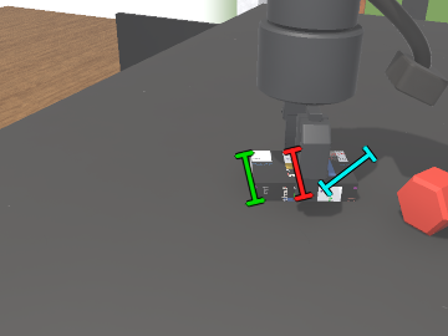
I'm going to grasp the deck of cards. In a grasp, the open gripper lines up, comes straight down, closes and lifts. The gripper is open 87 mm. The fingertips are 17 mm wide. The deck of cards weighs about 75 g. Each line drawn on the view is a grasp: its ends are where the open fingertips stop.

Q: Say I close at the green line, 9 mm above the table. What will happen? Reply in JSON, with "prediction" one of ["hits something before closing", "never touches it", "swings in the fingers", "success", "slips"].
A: {"prediction": "success"}
